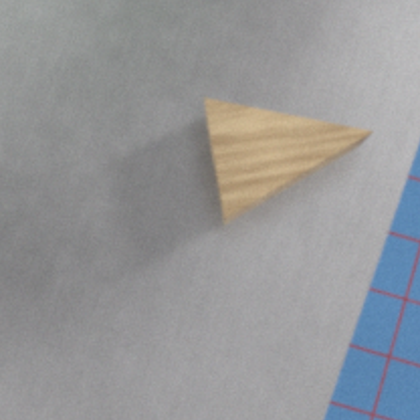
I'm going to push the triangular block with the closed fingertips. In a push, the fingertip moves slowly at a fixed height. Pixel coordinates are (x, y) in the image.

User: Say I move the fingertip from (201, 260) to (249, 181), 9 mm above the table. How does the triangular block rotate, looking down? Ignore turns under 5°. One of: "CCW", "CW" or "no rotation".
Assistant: no rotation

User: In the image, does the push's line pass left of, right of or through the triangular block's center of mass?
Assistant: Through it

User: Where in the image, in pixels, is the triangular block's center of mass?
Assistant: (265, 156)

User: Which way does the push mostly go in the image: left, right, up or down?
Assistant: up
